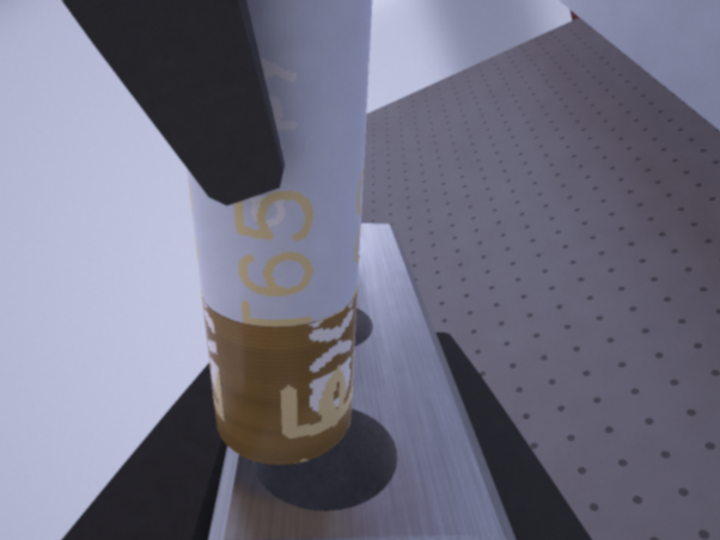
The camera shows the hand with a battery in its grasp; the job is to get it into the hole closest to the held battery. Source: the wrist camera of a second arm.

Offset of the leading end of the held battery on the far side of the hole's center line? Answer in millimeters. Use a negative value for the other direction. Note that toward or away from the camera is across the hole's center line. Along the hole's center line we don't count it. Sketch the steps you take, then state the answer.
Tip at (284, 414), hole at (325, 451)
Gap along the axis ≈ 3.2 mm
Pushed straight in, it lands at (285, 432)
Its miss has a component of 20.4 px to the far side
Scale that way ≈ 5.18 px/mm
Offset = 20.4 / 5.18 = 3.9 mm
Answer: 3.9
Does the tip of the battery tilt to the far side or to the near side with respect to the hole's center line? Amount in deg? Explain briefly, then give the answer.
If it were straight, the battery would be seen about 50° from end-on
It's seen about 47° from end-on
Its back end leans 50 - 47 = 3° to the near side, so its tip points to the far side
Answer: 3° to the far side
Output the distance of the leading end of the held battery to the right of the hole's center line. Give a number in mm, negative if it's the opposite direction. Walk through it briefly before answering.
Tip at (284, 414), hole at (325, 451)
Gap along the axis ≈ 3.2 mm
Pushed straight in, it lands at (285, 432)
Its miss has a component of 39.9 px left
Scale that way ≈ 7.31 px/mm
Offset = 39.9 / 7.31 = 5.5 mm
Answer: -5.5
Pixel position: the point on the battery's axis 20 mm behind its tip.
(280, 288)
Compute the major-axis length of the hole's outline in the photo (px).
145
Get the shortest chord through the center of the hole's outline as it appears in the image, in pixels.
105
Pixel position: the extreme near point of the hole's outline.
(328, 510)
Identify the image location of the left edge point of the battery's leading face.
(217, 415)
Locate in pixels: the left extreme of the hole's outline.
(253, 453)
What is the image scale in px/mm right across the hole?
7.4
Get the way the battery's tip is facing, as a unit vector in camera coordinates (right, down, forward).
[-0.03, 0.87, 0.50]
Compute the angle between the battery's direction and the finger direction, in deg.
20
